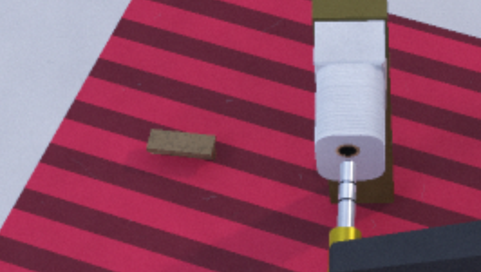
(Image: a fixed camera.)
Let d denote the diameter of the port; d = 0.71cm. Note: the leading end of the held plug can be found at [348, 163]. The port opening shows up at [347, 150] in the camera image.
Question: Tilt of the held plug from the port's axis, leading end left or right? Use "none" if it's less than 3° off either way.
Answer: none
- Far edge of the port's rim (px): [347, 155]
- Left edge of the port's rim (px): [338, 150]
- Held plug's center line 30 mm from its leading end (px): [345, 234]
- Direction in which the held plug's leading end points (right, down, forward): [0.00, -0.81, 0.59]
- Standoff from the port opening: 5.7 mm
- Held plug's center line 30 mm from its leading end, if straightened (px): [347, 234]
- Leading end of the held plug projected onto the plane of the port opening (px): [348, 150]
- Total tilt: 1.4°
